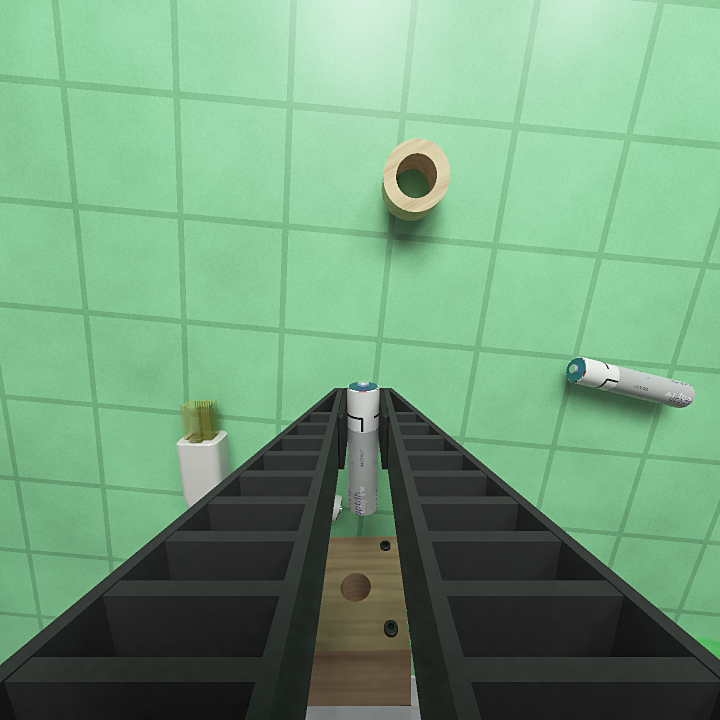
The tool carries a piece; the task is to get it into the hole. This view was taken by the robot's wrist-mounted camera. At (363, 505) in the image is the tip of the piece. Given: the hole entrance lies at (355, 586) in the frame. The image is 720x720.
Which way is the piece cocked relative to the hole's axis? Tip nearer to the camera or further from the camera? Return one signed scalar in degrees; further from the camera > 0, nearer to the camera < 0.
0
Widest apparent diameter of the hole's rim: 31 px
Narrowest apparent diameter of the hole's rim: 28 px
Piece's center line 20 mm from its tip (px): (363, 453)
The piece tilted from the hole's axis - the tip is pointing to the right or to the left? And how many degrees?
2 degrees left
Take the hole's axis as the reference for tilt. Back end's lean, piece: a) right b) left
a
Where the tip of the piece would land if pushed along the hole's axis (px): (366, 579)
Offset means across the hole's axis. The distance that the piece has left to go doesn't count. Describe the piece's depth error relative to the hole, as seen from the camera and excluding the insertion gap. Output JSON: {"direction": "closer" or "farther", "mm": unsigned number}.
{"direction": "farther", "mm": 2.6}
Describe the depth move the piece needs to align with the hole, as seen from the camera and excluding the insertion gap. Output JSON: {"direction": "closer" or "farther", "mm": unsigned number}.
{"direction": "closer", "mm": 2.6}
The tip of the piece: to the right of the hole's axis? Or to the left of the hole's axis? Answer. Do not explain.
Right
